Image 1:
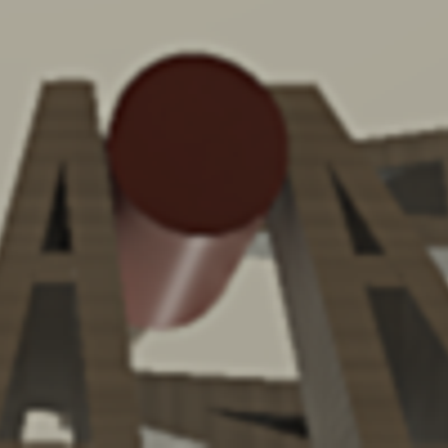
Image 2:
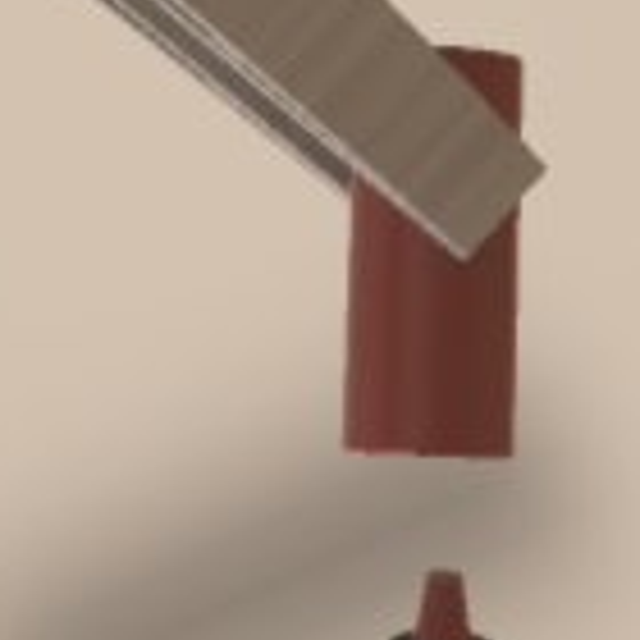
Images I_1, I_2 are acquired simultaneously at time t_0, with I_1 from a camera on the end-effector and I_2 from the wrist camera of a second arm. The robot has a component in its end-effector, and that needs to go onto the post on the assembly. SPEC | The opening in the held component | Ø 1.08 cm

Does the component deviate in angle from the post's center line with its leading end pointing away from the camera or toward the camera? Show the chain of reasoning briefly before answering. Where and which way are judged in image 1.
Leading end at [155, 247]
30 mm back along its center line: [194, 151]
If it were straight, that would be at [293, 167]
The difference has a component of 73.2 px toward the camera
At about 11.58 px/mm, that's 73.2 / 11.58 = 6.3 mm
Its back end leans asin(6.3 / 30) = 12° that way, so its leading end points away from the camera
So: Away
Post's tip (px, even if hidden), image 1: [145, 253]
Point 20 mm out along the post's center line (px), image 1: [228, 205]
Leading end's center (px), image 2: [427, 456]
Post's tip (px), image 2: [444, 575]
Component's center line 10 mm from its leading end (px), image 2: [431, 332]
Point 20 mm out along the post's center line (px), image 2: [451, 329]
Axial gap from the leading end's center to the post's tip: 9.1 mm
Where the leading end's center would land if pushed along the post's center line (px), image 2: [424, 565]
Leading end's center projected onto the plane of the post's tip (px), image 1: [120, 267]
